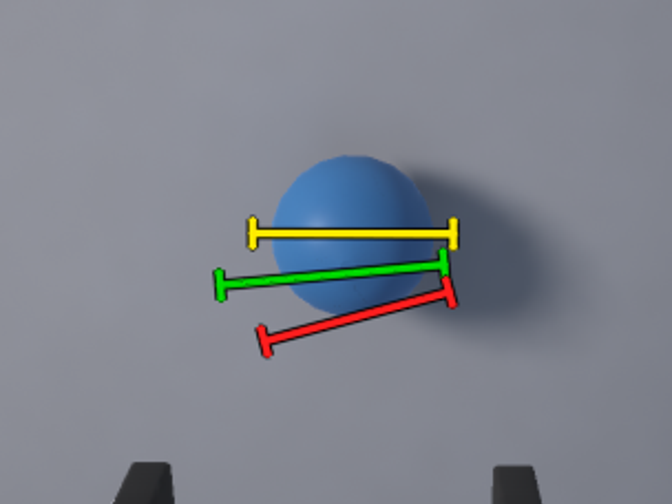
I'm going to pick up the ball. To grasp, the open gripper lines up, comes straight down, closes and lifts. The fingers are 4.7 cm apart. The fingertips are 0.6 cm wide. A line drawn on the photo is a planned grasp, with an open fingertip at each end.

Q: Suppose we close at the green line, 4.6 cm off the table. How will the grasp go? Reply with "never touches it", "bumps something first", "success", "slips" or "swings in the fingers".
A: never touches it
